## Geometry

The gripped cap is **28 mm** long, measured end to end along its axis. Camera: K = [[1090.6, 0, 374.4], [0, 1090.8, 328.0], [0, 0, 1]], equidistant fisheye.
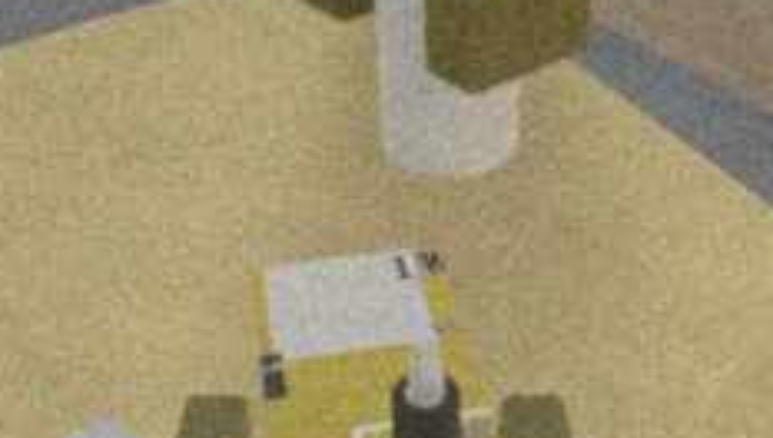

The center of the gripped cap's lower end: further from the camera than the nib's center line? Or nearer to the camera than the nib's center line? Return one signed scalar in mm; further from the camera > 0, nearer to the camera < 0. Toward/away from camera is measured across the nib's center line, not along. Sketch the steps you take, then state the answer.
Bottom at x=449, y=141, nib at x=424, y=337
Gap along the axis ≈ 29.3 mm
Pushed straight on, it lands at x=450, y=325
Its miss has a component of 11.6 px further from the camera
Scale that way ≈ 4.94 px/mm
Offset = 11.6 / 4.94 = 2.3 mm
Answer: +2.3
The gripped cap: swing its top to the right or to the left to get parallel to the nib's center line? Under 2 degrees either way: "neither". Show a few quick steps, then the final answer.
Bottom at x=449, y=141
10 mm back along its center line: x=448, y=67
If it were straight, that would be at x=448, y=67
The difference has a component of 0.0 px to the right
At about 8.74 px/mm, that's 0.0 / 8.74 = 0.0 mm
Its top leans asin(0.0 / 10) = 0° that way
Answer: neither
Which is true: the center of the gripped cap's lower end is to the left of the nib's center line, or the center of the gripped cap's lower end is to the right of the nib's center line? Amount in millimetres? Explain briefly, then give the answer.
Bottom at x=449, y=141, nib at x=424, y=337
Gap along the axis ≈ 29.3 mm
Pushed straight on, it lands at x=450, y=325
Its miss has a component of 26.6 px to the right
Scale that way ≈ 7.39 px/mm
Offset = 26.6 / 7.39 = 3.6 mm
Answer: Right, 3.6 mm
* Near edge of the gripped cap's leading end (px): x=451, y=178
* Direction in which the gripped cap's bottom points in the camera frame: [0.05, 0.75, 0.66]
